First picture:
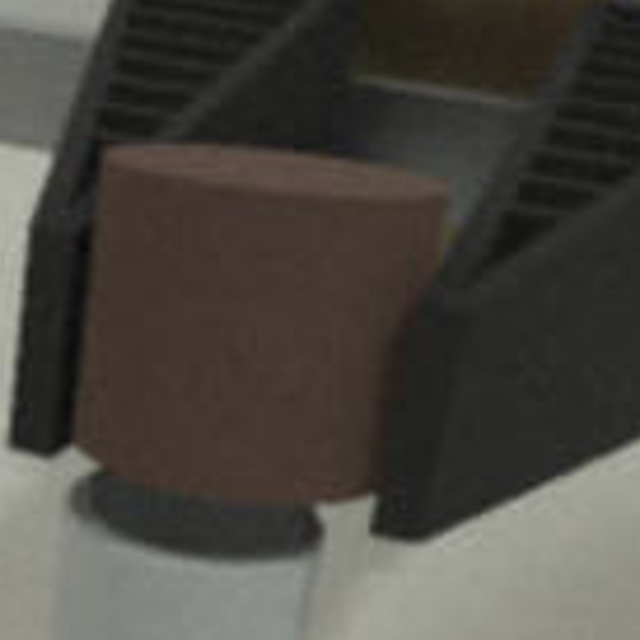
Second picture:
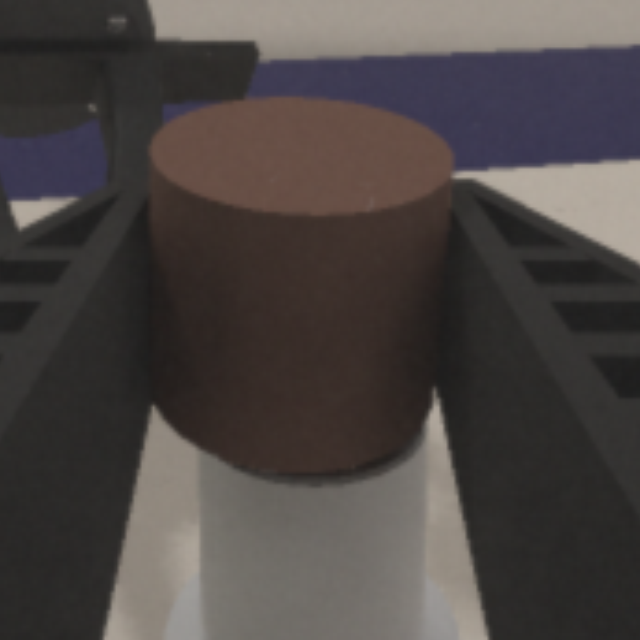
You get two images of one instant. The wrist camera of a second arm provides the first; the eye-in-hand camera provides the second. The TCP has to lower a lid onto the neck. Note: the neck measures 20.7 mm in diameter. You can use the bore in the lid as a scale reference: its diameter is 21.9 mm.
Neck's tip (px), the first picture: [195, 509]
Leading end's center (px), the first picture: [232, 456]
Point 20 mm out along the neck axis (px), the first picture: [235, 255]
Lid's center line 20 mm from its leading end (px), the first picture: [272, 189]
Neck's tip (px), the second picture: [312, 411]
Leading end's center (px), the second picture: [292, 377]
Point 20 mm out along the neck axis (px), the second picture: [313, 197]
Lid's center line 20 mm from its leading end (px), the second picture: [301, 163]
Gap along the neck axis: 4.3 mm
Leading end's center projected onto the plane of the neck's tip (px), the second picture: [291, 422]
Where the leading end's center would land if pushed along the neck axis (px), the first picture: [223, 506]

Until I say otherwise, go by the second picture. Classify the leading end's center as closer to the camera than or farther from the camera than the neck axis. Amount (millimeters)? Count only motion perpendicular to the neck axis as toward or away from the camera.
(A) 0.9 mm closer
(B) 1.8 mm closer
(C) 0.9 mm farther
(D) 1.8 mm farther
B

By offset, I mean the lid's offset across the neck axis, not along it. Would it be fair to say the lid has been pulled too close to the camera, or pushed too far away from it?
pulled

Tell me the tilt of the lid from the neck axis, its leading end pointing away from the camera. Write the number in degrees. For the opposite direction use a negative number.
5.6

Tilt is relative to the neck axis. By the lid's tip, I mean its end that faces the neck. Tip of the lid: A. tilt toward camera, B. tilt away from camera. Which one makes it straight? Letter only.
A

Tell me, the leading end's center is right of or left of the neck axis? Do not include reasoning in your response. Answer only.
Left
